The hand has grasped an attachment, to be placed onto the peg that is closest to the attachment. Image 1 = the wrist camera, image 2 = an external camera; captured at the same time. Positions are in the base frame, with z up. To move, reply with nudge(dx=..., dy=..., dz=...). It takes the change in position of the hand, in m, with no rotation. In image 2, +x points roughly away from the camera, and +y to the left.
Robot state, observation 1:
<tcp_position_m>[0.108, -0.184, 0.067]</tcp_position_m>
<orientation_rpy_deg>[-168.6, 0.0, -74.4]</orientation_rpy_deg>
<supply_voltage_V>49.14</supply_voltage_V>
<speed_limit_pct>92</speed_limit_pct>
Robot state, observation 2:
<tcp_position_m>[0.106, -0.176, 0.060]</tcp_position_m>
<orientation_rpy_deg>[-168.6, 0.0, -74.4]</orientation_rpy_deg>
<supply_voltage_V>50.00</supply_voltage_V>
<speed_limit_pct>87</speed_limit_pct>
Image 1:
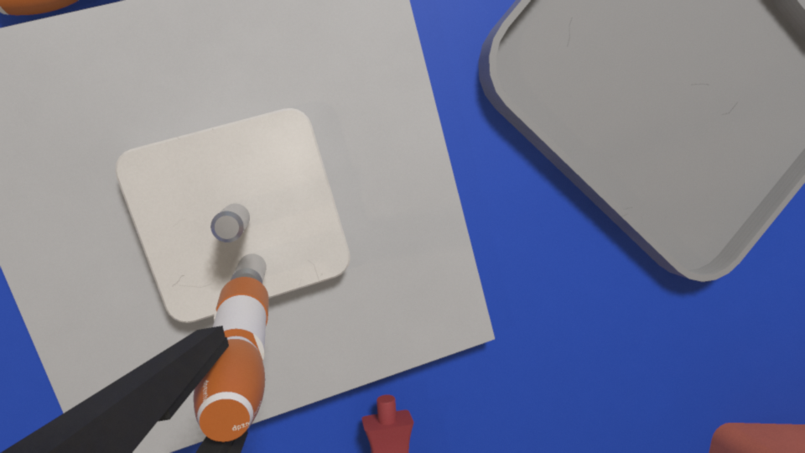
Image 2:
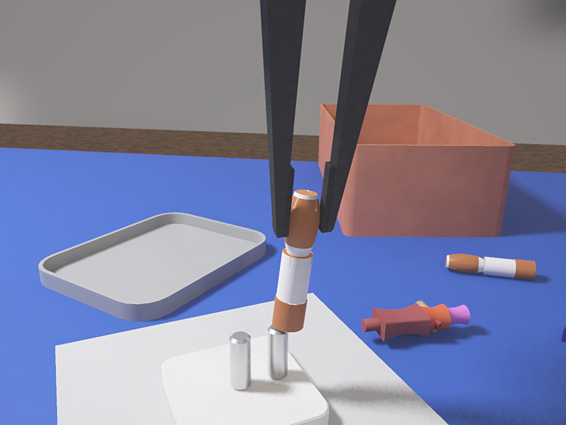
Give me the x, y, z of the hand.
[0.106, -0.176, 0.060]

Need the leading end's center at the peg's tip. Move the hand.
nudge(dx=0.000, dy=0.004, dz=-0.001)
